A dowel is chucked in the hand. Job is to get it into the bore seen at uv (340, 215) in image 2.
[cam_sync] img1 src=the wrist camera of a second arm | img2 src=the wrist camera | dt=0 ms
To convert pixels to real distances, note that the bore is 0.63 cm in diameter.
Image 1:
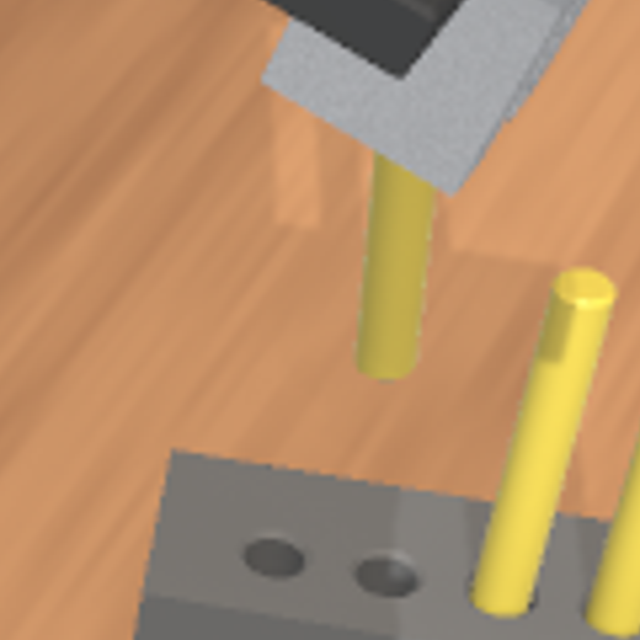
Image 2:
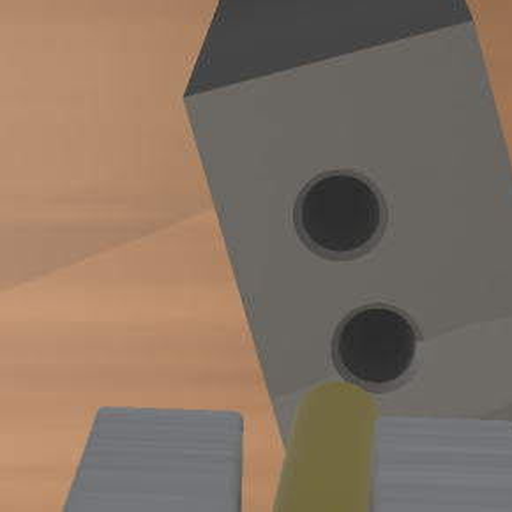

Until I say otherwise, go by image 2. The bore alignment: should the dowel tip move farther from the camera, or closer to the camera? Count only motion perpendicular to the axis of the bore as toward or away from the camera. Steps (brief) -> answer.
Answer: Image 2: leading end at (337, 422), bore at (340, 215)
Image 1: leading end at (385, 364), bore at (275, 553)
Let g be the gap along the axis, d the offset away from image 2's camera, and s the offset to the right in image 2
s ≈ -0.3 mm
In image 2 it looks 13.7 mm out along the axis: 0.26 g + 0.97 d = 13.7
In image 1 it looks 19.7 mm out along the axis: 0.77 g - 0.15 d + 0.63 s = 19.7
Solving: g = 27.2 mm, d = 6.8 mm
Answer: closer

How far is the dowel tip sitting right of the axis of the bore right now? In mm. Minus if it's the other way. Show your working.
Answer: Leading end at (337, 422), bore at (340, 215)
Gap along the axis ≈ 27.3 mm
Pushed straight in, it lands at (337, 298)
Its miss has a component of 4.0 px left
Scale that way ≈ 12.49 px/mm
Offset = 4.0 / 12.49 = 0.3 mm
Answer: -0.3

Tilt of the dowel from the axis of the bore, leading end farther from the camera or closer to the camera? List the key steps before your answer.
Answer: If it were straight, the dowel would be seen about 21° from end-on
It's seen about 16° from end-on
Its rear end leans 21 - 16 = 5° closer to the camera, so its leading end points farther from the camera
Answer: farther

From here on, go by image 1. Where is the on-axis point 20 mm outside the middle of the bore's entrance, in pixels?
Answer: (306, 400)

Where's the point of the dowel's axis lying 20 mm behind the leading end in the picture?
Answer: (403, 191)

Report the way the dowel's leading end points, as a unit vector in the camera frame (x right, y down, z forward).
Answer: [0.09, 0.70, 0.71]

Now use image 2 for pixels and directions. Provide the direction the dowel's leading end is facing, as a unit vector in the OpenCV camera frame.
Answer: [0.04, -0.09, 1.00]

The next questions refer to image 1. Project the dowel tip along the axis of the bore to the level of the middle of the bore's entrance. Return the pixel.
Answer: (337, 577)
